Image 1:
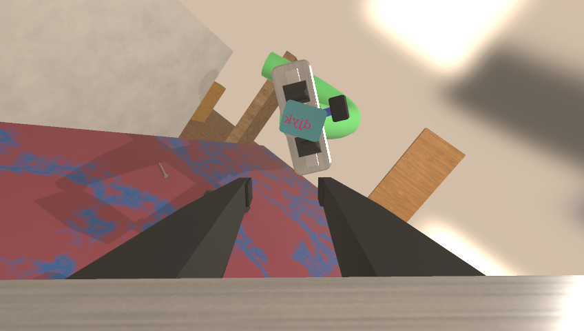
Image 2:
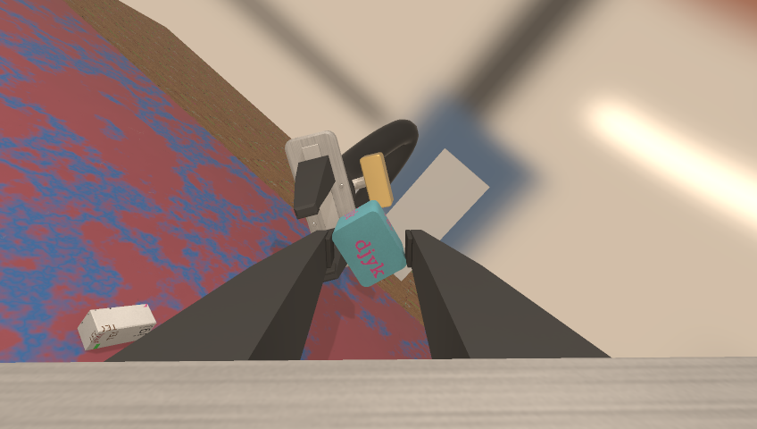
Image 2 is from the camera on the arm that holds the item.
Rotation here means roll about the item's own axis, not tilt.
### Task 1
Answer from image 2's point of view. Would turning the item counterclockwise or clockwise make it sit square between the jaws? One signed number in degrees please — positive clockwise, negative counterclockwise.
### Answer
30
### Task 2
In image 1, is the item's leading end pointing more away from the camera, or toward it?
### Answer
toward
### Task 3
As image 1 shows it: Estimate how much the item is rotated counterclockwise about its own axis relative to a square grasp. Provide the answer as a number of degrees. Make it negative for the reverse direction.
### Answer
-30
